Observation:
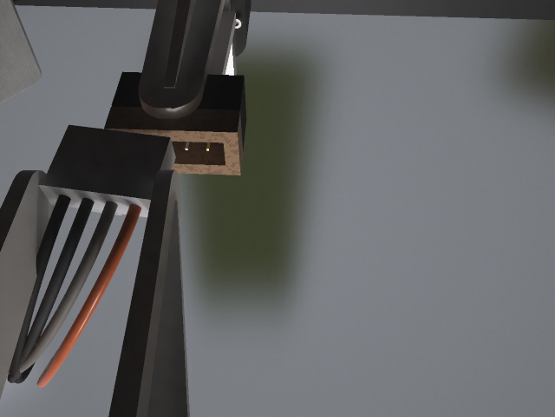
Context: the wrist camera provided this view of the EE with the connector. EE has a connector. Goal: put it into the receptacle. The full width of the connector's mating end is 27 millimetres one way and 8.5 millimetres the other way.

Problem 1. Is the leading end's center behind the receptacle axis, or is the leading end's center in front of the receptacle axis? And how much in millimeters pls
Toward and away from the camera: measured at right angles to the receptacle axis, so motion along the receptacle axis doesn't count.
4 mm in front
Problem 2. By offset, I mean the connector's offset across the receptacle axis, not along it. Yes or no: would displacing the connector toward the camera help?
No
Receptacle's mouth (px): (175, 152)
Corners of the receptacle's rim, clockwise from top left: (122, 139), (223, 142), (225, 165), (129, 162)
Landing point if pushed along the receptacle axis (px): (126, 128)
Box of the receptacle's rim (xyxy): [122, 139, 225, 165]
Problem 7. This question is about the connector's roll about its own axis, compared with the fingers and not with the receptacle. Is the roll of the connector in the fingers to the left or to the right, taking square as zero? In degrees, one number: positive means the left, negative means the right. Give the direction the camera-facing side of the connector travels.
1
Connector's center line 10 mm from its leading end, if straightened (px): (115, 169)
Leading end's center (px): (123, 140)
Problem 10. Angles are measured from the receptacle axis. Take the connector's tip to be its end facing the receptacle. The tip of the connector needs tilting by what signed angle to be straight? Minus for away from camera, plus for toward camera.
-8°
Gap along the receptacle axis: 4 mm
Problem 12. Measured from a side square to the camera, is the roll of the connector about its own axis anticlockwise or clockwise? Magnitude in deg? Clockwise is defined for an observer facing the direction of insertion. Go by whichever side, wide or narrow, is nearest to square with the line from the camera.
25 degrees anticlockwise
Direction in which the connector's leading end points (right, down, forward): [0.16, -0.85, 0.51]
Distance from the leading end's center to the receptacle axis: 15 mm
